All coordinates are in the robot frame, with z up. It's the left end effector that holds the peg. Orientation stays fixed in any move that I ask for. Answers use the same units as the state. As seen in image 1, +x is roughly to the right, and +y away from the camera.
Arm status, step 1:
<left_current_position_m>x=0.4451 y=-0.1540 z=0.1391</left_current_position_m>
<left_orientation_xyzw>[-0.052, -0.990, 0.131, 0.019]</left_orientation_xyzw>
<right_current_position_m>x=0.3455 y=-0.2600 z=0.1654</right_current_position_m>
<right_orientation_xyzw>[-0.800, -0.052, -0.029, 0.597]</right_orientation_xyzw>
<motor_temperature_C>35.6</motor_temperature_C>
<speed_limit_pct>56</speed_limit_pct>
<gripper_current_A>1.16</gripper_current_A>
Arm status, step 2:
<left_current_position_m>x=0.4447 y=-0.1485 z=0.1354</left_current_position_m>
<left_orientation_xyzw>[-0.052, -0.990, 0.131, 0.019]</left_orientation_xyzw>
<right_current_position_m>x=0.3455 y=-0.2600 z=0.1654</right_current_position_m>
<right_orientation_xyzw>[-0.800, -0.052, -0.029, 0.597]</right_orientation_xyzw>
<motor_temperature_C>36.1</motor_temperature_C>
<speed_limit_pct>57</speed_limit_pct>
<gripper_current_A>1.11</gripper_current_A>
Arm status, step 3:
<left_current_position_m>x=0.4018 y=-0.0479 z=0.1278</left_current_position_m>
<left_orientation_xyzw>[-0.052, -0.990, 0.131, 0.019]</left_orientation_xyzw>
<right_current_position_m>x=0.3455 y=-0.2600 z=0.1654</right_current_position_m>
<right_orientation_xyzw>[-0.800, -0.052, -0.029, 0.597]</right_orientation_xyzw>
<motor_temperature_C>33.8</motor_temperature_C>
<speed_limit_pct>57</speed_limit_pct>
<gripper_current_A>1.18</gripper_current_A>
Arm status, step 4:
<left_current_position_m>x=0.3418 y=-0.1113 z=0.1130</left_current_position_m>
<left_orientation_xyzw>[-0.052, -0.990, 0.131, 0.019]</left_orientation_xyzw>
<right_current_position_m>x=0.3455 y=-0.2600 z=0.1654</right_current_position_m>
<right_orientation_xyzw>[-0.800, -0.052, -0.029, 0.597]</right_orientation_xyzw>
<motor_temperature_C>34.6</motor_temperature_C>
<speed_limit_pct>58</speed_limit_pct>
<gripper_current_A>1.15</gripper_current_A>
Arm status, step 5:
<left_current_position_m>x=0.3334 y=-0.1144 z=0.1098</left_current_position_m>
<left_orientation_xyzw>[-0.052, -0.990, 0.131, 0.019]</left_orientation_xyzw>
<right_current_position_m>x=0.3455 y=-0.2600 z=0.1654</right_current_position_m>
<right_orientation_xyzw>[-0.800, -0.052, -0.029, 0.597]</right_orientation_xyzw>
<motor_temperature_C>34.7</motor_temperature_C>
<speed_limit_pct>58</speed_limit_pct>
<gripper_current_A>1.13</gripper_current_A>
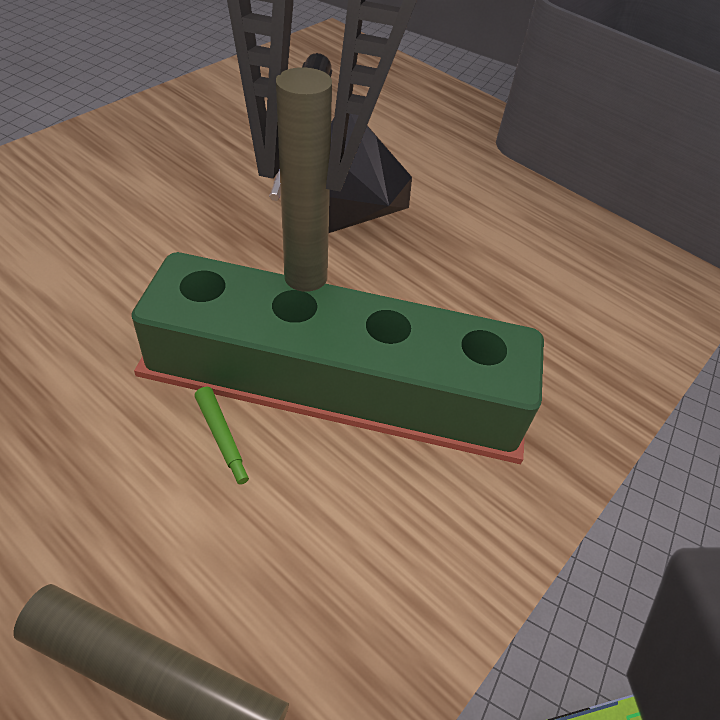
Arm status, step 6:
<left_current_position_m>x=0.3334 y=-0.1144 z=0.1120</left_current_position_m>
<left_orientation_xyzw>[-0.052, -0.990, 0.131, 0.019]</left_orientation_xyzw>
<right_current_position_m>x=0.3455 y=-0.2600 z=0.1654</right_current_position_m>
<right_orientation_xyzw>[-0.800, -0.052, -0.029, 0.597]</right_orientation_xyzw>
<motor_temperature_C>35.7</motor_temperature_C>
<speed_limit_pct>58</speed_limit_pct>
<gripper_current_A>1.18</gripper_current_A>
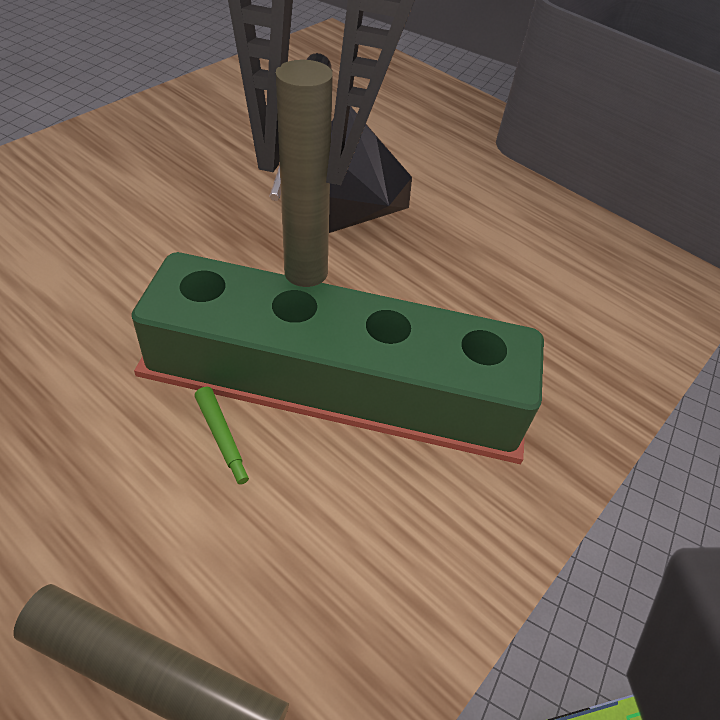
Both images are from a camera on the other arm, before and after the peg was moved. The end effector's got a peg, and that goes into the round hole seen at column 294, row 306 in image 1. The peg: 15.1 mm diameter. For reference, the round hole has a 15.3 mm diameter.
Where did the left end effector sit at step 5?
x=0.3334 y=-0.1144 z=0.1098
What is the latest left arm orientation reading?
[-0.052, -0.990, 0.131, 0.019]
